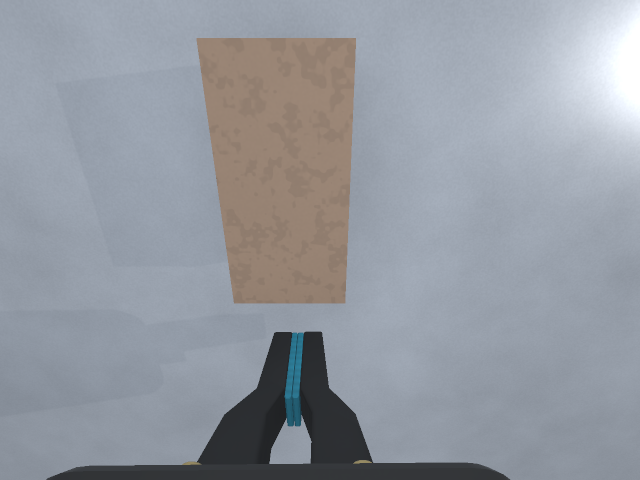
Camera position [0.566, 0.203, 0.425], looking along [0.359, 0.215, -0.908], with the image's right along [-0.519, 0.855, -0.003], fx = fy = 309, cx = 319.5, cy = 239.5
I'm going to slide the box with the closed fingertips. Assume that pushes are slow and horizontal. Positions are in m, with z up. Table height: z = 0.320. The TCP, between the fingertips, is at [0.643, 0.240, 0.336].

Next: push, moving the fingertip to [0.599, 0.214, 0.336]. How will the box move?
It slides along with almost no turn.

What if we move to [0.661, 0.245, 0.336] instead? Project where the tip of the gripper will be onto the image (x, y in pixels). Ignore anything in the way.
[287, 378]

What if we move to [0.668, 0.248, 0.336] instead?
[285, 392]

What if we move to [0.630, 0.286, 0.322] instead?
[409, 344]
